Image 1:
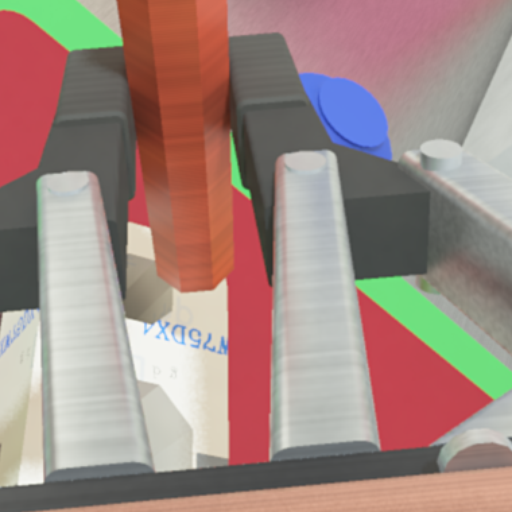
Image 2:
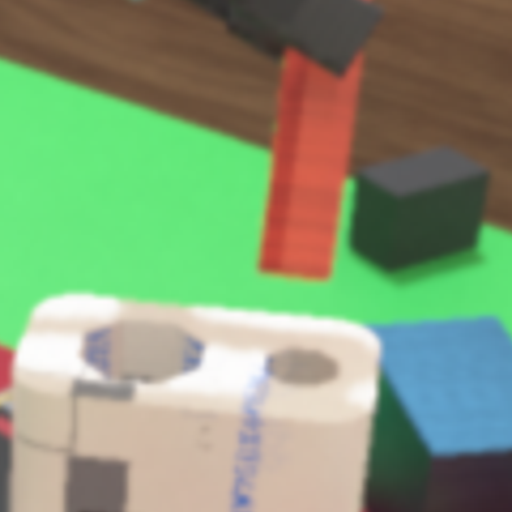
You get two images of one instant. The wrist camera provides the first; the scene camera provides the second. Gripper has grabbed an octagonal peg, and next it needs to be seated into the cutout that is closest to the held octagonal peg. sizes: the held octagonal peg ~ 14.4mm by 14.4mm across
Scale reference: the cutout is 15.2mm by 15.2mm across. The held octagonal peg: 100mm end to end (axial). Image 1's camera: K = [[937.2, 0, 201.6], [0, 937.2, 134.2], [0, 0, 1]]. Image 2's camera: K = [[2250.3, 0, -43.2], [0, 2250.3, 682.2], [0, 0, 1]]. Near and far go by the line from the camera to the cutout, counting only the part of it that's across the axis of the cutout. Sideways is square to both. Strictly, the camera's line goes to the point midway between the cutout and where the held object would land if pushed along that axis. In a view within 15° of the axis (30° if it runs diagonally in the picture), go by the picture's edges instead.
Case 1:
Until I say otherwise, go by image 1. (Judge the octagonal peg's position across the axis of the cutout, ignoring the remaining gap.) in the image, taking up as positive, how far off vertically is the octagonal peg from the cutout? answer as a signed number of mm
-4 mm
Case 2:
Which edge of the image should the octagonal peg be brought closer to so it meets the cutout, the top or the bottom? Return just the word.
top
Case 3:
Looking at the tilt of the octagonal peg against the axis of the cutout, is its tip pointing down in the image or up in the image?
down
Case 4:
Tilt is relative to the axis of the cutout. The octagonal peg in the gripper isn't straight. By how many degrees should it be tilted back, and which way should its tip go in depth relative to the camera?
18.9°, tip toward the camera
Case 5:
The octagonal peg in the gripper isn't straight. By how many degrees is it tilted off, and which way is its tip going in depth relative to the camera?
18.9°, tip away from the camera
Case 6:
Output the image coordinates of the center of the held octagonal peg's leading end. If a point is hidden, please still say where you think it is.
(194, 260)
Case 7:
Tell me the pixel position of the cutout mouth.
(140, 288)
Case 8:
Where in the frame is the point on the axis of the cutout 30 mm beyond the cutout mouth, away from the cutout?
(210, 219)
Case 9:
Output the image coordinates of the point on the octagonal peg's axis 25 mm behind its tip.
(187, 182)
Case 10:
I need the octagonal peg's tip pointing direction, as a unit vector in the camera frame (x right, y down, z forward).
[0.04, 0.63, 0.78]
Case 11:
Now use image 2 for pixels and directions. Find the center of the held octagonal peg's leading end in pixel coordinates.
(293, 277)
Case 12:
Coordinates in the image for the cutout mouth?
(301, 367)
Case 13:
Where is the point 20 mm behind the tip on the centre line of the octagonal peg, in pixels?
(307, 174)
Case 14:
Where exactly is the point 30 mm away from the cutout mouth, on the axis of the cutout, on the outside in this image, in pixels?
(316, 232)
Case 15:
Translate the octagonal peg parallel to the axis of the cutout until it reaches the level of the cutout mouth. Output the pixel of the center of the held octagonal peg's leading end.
(283, 369)
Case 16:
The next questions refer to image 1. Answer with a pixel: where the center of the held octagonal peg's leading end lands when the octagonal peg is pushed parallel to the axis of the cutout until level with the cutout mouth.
(147, 305)
